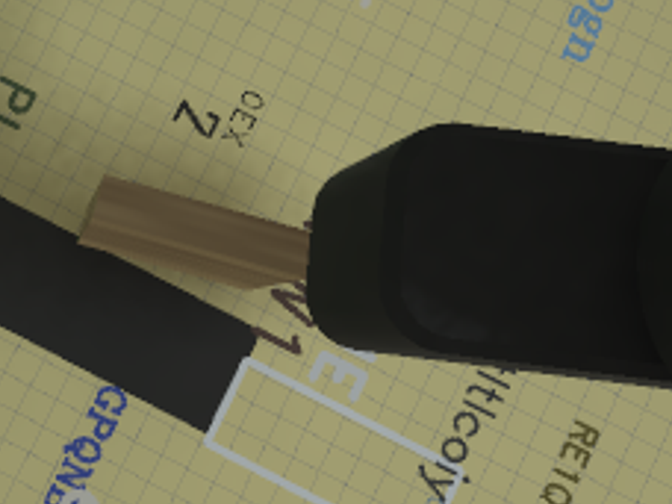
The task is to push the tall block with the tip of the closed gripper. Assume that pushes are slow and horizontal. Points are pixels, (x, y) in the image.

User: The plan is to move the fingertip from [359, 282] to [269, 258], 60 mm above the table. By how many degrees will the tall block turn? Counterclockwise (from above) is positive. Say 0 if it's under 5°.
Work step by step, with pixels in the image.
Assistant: In the image, it goes mostly left.
The center of mass is at [183, 238]. Projected to the push's height, it's at [193, 233].
The push's line passes through the center of mass.
Pushing left, through the center of mass, slides it with almost no turn.
Answer: 0
